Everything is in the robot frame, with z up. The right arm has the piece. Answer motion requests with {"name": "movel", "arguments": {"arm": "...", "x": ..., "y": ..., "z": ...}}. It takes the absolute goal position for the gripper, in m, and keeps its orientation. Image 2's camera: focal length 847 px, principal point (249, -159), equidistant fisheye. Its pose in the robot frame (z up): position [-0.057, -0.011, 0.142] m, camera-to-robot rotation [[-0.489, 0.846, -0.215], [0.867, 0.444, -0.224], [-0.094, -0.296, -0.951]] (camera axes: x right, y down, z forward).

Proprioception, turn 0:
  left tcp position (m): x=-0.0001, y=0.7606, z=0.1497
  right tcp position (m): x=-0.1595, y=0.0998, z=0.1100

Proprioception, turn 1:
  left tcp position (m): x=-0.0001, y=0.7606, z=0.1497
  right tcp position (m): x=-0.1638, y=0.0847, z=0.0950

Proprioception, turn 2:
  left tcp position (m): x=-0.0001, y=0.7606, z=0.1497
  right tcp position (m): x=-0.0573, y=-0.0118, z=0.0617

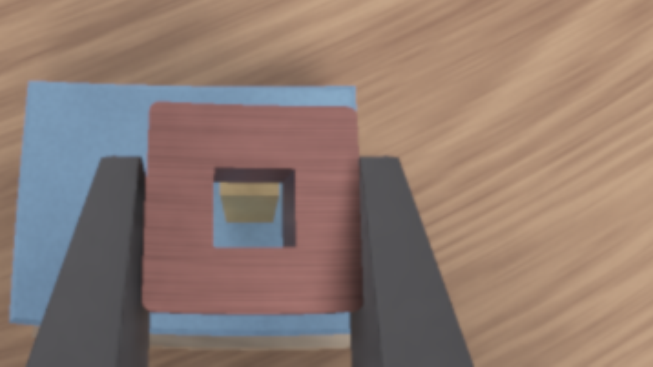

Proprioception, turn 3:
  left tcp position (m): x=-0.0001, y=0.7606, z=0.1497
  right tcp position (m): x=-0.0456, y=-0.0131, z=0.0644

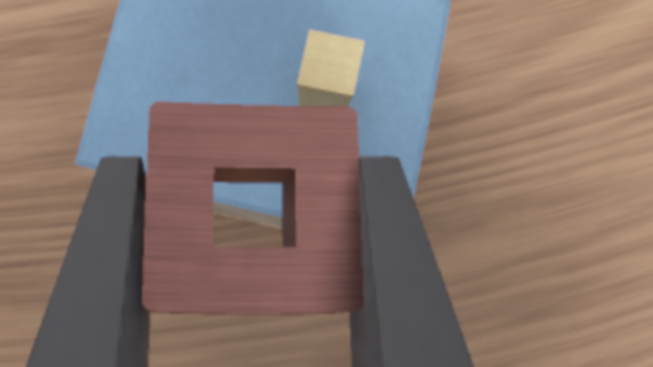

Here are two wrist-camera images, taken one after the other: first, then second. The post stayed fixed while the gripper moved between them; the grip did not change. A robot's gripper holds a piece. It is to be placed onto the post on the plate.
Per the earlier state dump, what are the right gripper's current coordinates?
x=-0.0456, y=-0.0131, z=0.0644
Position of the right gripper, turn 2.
x=-0.0573, y=-0.0118, z=0.0617
